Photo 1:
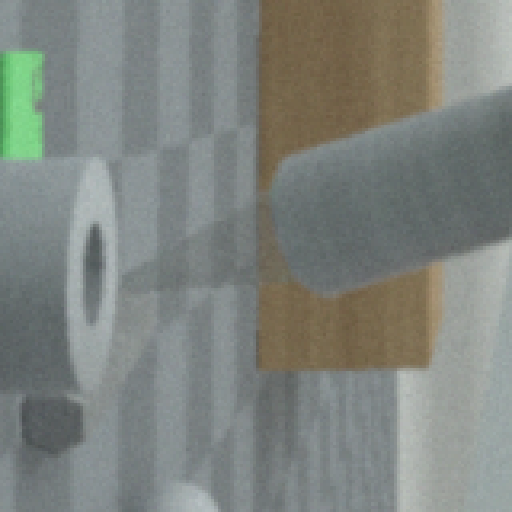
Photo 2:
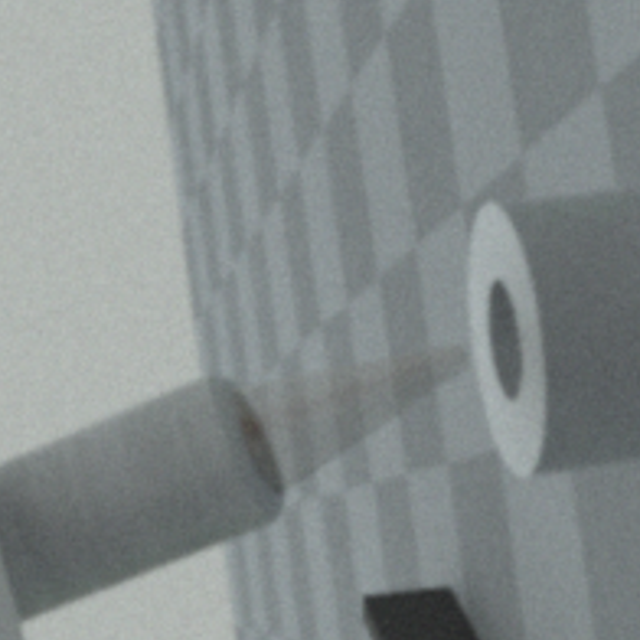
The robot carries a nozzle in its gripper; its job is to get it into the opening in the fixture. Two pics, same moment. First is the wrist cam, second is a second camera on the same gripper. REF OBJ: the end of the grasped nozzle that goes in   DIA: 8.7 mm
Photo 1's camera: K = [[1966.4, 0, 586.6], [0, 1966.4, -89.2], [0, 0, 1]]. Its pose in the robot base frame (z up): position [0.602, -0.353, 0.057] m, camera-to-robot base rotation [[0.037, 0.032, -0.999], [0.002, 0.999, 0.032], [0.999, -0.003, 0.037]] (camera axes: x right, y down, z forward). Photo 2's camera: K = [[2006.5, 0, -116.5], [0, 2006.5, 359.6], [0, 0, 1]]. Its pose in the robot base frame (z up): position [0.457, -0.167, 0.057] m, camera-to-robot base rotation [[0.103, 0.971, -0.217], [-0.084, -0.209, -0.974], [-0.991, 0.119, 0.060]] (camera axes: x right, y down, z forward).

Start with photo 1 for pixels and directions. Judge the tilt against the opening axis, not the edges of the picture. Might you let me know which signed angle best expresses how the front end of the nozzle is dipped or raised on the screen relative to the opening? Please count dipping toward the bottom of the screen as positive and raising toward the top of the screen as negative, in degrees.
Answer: +15°
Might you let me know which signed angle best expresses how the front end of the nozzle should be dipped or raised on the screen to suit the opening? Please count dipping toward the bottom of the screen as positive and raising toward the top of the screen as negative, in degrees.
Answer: -15°
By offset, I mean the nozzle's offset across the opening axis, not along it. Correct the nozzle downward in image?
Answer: No
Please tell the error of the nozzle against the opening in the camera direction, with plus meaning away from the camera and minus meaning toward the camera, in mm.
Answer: -1 mm
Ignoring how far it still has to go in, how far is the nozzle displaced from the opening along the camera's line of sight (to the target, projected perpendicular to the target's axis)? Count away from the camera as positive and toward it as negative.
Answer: -1 mm
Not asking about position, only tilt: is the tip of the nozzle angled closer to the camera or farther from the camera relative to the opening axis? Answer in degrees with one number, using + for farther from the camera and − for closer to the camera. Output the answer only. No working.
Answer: 17
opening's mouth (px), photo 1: (93, 274)
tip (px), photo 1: (126, 283)
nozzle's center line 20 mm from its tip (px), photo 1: (332, 219)
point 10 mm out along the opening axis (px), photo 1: (208, 273)
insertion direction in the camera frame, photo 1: [-1.00, 0.00, -0.04]
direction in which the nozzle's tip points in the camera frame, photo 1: [-0.93, 0.32, 0.20]
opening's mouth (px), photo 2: (504, 340)
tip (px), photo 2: (467, 354)
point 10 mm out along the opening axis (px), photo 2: (368, 356)
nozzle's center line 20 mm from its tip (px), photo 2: (219, 456)
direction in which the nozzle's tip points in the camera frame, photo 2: [0.86, -0.39, -0.32]
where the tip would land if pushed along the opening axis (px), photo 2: (508, 349)
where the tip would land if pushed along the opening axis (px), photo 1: (91, 284)
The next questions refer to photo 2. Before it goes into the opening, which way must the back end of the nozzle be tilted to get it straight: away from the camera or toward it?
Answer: The back end must be tilted 16° toward the camera.
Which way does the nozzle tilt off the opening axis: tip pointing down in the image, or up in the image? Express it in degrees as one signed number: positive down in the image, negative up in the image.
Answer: -16
